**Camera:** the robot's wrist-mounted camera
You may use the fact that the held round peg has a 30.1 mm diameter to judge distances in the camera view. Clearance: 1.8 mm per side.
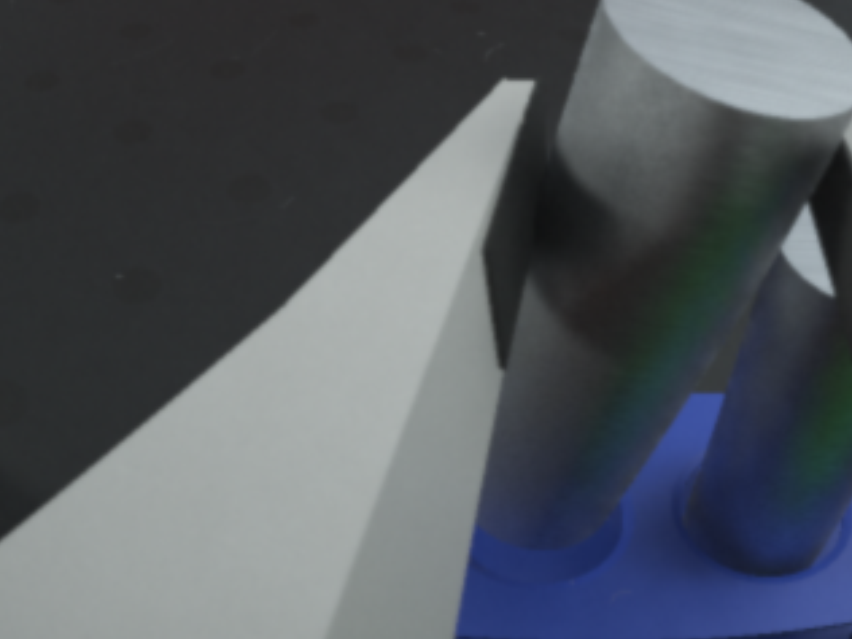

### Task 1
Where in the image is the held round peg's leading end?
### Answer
(533, 478)
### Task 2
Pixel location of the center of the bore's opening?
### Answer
(537, 509)
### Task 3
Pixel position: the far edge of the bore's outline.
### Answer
(543, 444)
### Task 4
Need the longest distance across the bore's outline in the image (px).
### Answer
175
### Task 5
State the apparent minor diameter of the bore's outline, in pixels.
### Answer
137
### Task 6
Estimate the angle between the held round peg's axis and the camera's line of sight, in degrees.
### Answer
29.2
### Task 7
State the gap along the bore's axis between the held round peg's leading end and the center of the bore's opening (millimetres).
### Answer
13.5
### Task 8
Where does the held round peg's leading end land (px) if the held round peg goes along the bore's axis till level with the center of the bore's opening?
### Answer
(530, 513)
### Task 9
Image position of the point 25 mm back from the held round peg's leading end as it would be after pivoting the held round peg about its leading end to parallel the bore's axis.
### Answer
(541, 401)
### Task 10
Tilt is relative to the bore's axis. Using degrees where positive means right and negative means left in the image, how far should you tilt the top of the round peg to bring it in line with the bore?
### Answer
-9.4°
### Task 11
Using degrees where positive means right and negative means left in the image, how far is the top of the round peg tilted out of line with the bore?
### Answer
9.4°
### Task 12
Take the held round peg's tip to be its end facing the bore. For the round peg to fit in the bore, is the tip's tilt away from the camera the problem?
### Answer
Yes
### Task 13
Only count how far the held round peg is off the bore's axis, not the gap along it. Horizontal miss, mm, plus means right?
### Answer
-1.2 mm
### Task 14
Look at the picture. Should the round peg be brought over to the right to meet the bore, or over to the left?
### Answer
right
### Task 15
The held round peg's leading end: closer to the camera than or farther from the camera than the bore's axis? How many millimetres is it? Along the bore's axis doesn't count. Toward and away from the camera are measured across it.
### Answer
1.1 mm closer
